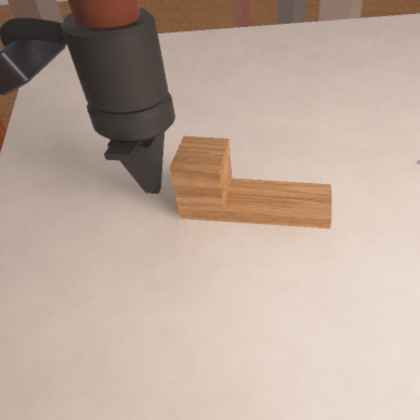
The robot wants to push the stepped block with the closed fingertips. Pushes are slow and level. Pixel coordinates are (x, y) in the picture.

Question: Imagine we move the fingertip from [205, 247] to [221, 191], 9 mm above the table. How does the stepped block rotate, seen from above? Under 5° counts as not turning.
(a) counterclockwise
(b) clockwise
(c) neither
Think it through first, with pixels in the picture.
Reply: In the picture, it goes mostly up.
The center of mass is at [231, 187]. Projected to the push's height, it's at [232, 198].
The push's line passes left of the center of mass.
Pushing up, left of the center of mass, turns it clockwise.
Answer: b
